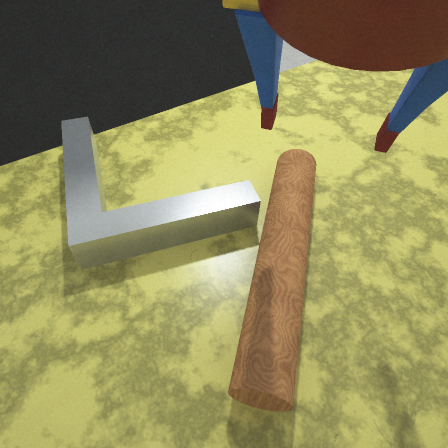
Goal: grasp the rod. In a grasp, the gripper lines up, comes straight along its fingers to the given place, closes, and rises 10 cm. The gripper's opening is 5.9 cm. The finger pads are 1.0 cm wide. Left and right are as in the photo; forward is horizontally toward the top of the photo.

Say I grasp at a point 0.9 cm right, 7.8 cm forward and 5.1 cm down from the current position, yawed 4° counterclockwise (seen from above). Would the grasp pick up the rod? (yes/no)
no
